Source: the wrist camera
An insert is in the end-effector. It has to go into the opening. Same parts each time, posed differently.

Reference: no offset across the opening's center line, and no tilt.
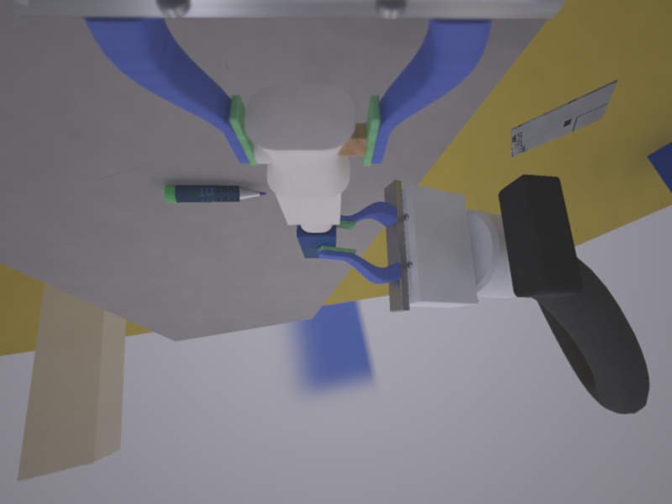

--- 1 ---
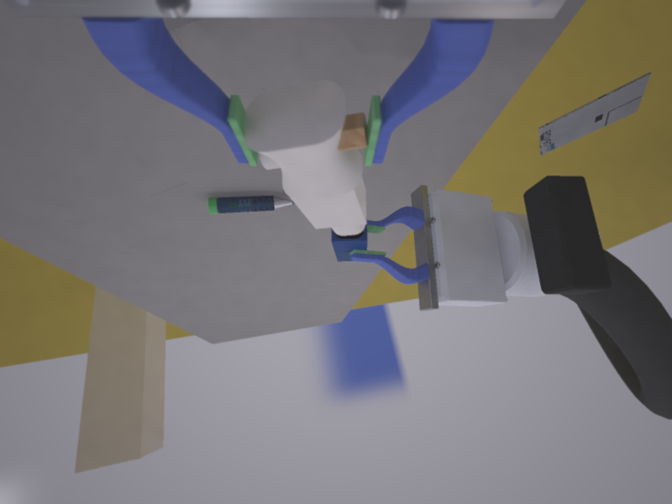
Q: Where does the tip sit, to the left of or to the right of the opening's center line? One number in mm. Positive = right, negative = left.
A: 0.3
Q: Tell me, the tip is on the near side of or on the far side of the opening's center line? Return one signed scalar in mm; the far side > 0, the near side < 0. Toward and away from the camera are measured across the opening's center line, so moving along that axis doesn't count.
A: -4.9
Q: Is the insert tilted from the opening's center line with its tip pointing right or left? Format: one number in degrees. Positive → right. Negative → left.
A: 8
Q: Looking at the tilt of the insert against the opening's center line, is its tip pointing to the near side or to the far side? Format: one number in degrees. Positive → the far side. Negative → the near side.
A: -2
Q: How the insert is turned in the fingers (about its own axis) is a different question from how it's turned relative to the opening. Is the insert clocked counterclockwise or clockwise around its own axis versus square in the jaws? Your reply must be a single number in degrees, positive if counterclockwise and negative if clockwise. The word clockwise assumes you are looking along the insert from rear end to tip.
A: 0
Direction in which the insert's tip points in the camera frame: [0.23, 0.29, 0.93]

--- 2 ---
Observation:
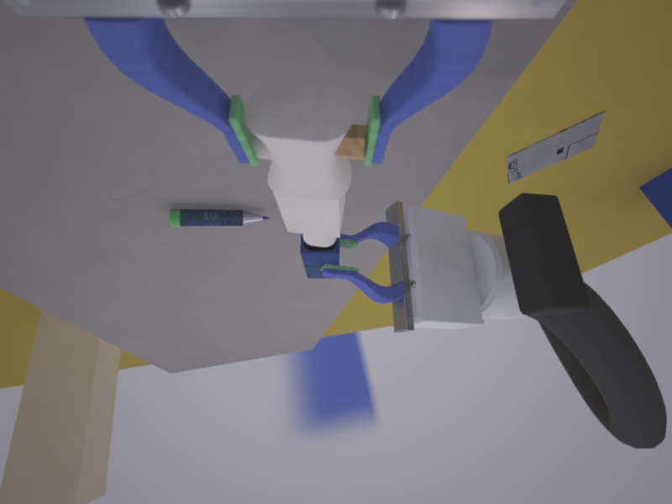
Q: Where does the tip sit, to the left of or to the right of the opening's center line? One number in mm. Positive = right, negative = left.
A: 0.0
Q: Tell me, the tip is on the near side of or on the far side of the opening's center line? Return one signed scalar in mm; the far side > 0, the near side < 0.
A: -0.1
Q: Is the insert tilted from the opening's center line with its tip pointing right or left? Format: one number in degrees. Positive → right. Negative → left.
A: 1
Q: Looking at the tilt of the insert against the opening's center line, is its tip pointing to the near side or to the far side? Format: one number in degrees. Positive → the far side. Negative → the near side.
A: -2
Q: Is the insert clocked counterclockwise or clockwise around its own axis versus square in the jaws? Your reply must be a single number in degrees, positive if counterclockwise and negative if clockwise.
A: -8
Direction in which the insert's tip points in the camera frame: [0.02, 0.38, 0.92]

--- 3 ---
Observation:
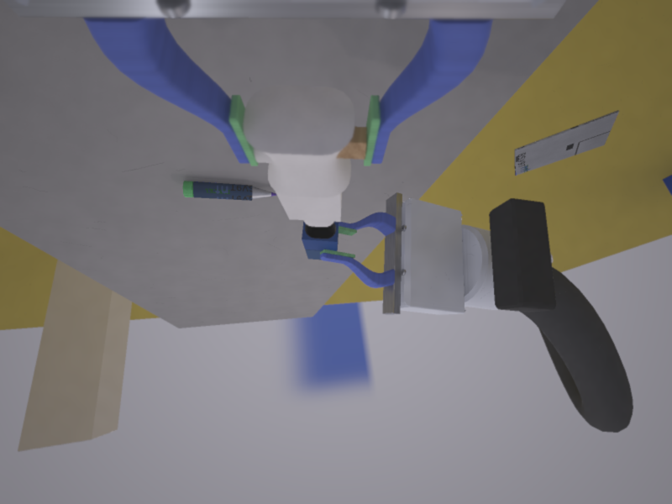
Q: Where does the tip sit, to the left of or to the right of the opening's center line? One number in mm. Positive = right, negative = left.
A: 0.0
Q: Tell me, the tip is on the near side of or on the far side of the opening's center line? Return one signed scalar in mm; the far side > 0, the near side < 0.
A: 0.2
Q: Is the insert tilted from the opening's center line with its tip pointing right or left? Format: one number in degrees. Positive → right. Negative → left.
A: 1
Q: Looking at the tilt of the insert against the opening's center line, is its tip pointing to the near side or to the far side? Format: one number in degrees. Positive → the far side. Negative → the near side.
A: 3
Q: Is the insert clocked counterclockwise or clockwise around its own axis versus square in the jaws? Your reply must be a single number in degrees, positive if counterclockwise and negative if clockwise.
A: -3
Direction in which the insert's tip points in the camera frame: [0.01, 0.21, 0.98]

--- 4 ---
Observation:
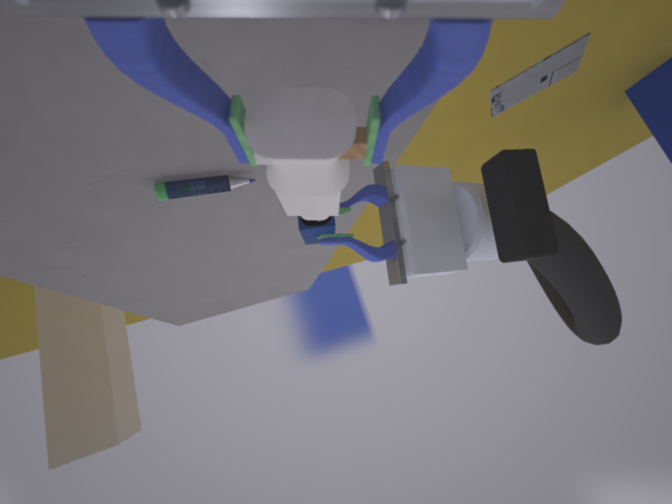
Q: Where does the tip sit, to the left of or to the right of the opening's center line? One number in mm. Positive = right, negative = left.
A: 0.1
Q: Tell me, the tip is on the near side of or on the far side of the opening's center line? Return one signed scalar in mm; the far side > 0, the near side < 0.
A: -0.2
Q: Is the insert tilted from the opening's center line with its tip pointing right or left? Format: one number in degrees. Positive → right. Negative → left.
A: 0
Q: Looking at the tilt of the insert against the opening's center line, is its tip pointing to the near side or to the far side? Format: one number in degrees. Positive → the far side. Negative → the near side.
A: 0
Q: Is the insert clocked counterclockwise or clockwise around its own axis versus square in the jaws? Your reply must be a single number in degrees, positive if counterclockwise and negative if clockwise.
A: 0
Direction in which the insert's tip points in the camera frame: [-0.02, 0.16, 0.99]

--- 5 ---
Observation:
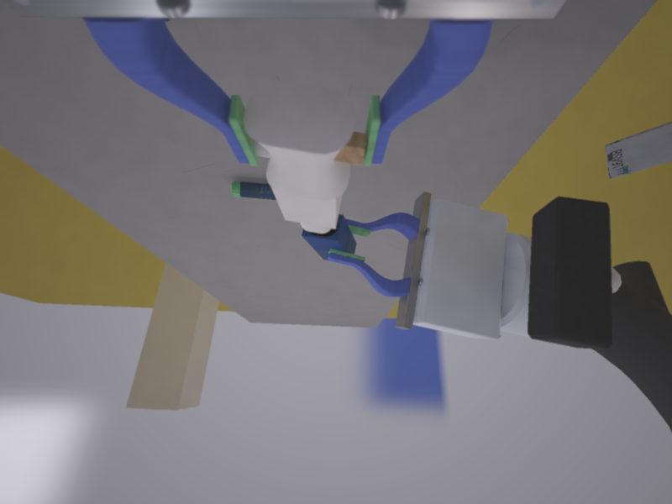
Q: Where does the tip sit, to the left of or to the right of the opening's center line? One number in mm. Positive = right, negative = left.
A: -1.5
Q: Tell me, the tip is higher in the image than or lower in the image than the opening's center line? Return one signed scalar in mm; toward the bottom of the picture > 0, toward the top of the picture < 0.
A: 1.1
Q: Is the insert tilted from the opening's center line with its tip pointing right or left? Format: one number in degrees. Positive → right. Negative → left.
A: -13
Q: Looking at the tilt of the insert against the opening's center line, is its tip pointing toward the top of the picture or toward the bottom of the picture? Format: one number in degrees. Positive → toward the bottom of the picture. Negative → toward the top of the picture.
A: -3
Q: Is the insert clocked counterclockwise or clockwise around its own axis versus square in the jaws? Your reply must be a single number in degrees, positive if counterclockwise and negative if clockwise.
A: -11
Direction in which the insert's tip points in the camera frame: [-0.01, 0.26, 0.96]

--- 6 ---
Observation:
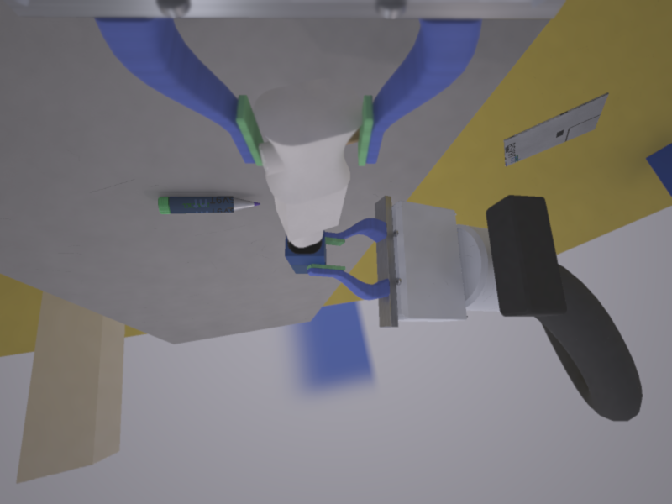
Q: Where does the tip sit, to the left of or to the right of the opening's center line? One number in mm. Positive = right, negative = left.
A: 2.0
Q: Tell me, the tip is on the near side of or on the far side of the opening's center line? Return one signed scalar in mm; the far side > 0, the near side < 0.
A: 1.5
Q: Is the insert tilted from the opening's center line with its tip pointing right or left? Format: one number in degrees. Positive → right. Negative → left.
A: -8
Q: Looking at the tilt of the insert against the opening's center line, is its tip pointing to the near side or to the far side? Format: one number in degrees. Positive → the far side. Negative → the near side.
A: -5
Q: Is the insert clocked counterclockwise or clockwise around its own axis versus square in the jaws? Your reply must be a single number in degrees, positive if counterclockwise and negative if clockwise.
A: 23
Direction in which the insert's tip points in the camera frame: [-0.10, 0.38, 0.92]

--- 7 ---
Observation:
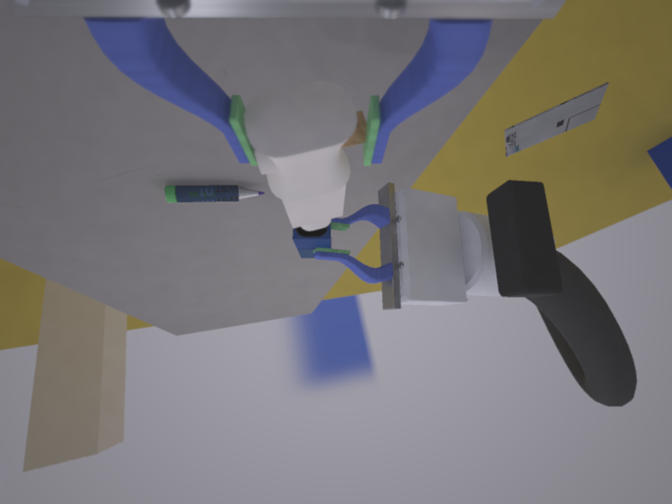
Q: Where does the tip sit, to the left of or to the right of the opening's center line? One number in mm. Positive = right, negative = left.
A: 2.8
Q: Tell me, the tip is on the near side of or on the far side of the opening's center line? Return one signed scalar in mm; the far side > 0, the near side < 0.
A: 0.3
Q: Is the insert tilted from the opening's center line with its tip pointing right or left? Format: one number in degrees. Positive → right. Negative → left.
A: -1
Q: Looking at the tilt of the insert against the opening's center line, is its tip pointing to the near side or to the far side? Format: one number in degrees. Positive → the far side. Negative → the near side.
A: 1
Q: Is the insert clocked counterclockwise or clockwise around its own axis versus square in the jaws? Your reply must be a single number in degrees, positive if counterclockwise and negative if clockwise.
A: 15
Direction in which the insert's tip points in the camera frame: [-0.02, 0.24, 0.97]
